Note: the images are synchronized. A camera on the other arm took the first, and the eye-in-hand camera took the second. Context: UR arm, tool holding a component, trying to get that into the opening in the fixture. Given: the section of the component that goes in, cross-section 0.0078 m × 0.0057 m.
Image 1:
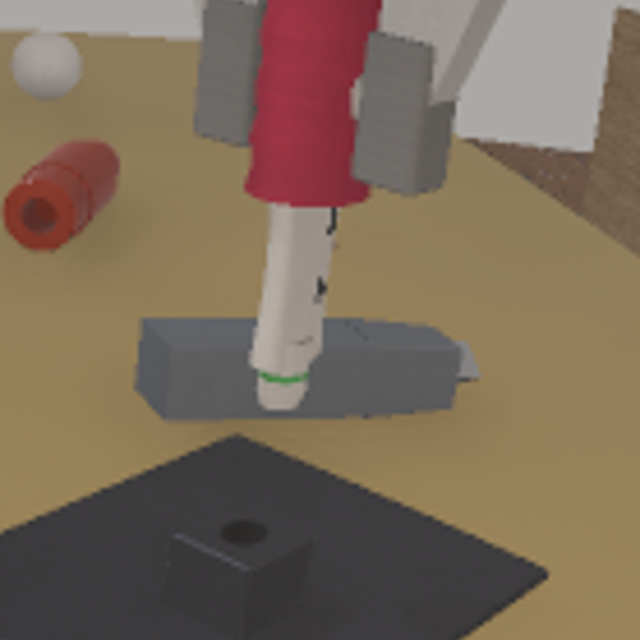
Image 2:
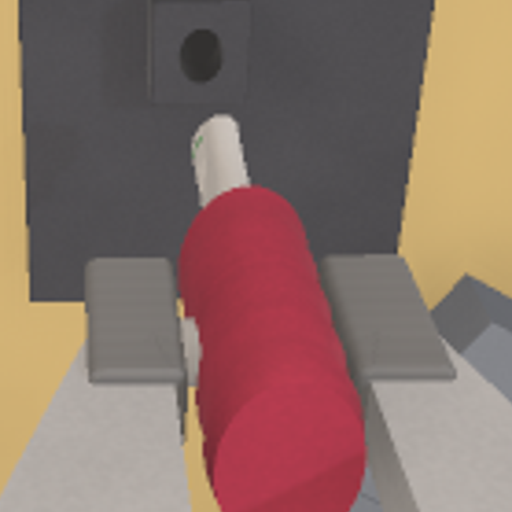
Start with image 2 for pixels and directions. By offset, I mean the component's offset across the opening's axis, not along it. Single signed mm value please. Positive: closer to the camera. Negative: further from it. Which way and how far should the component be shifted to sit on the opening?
3.4

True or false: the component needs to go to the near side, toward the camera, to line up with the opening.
True

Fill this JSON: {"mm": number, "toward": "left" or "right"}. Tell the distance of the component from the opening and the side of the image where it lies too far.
{"mm": 1.1, "toward": "left"}

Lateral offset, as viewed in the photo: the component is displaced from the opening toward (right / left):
Left

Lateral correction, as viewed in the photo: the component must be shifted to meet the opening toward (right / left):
Right
